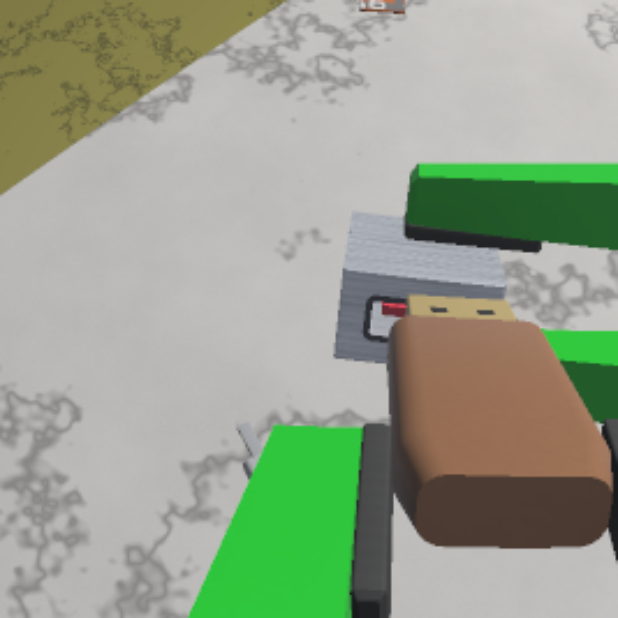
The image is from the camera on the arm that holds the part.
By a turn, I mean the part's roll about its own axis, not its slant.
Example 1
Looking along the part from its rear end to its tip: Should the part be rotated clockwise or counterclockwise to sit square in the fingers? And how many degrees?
counterclockwise, 4.6°
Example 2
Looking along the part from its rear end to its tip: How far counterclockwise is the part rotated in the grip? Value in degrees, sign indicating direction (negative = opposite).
-4.6
